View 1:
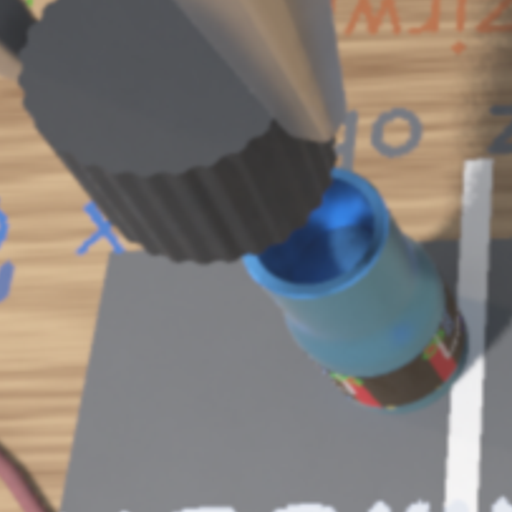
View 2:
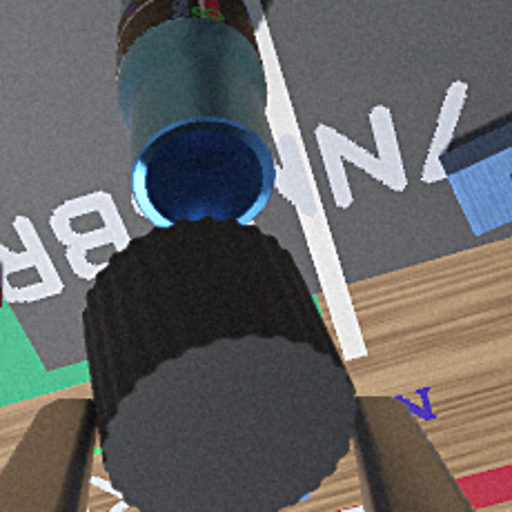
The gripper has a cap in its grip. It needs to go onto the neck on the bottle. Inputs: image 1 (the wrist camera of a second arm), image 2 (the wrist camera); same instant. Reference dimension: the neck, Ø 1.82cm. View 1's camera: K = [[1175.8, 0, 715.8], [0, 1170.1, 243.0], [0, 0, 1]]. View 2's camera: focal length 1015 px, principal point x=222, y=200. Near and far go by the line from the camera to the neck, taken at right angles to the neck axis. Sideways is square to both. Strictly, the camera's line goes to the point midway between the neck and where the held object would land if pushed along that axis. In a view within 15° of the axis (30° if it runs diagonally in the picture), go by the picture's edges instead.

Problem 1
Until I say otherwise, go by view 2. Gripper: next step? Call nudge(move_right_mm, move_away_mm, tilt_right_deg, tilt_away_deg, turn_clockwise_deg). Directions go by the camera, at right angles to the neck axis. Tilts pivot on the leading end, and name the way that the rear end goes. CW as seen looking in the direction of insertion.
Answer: nudge(2.8, -2.5, -7, 2, 0)
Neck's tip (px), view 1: x=313, y=229
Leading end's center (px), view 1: x=217, y=159
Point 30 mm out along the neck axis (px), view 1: x=220, y=102
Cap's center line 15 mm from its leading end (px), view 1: x=177, y=83
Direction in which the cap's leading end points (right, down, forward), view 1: [-0.13, 0.41, 0.90]
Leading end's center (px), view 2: x=194, y=311
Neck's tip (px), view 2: x=204, y=181
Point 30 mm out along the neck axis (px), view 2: x=225, y=344
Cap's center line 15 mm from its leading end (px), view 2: x=223, y=406
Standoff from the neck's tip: 21.5 mm
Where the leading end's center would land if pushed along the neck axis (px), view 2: x=183, y=200
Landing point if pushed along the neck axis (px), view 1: x=285, y=243

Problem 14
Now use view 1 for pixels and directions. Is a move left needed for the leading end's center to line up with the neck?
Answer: No

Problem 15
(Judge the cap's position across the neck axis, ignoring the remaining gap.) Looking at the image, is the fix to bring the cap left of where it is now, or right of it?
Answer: The fix is to bring it right.
